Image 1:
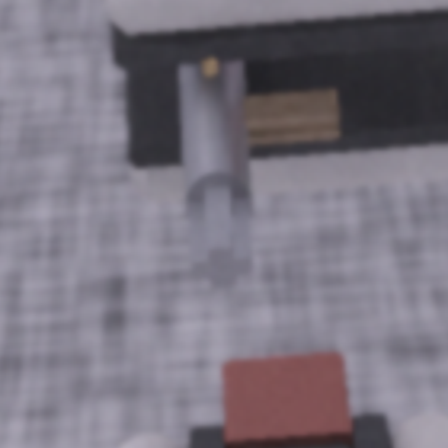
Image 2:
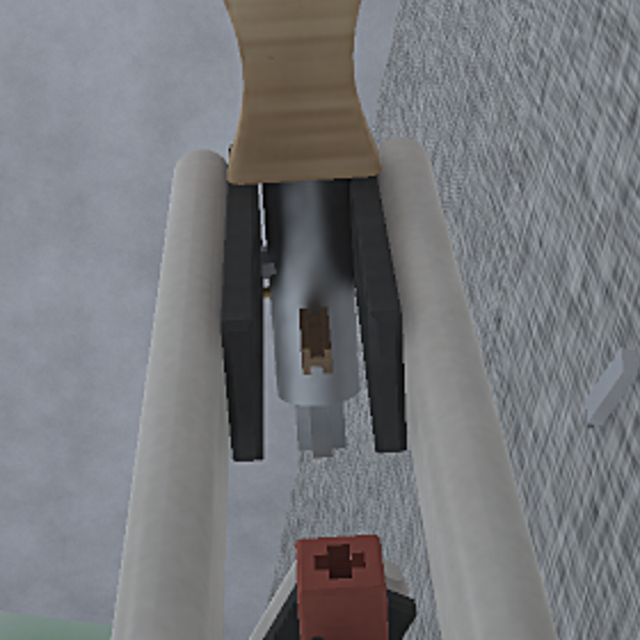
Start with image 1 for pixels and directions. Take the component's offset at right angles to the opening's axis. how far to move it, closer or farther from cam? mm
farther, 0.7 mm
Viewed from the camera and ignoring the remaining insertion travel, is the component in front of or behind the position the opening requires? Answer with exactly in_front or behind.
in_front
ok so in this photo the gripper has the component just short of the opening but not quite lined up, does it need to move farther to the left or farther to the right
farther to the right
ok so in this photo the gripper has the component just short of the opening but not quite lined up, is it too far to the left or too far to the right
too far to the left
